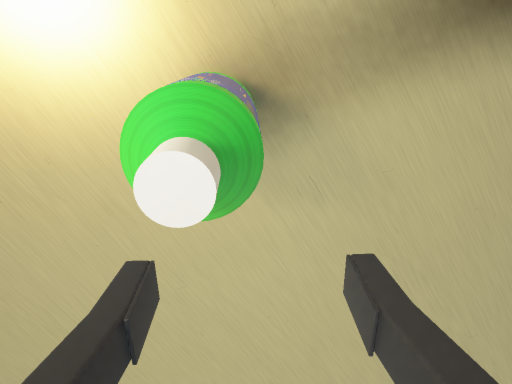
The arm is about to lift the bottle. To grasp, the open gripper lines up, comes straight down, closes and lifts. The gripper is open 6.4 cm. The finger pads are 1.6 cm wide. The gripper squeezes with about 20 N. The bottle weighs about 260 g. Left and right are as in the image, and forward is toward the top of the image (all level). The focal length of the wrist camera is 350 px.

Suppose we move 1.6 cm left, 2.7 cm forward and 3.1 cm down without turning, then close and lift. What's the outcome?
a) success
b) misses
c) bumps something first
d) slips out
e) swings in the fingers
a
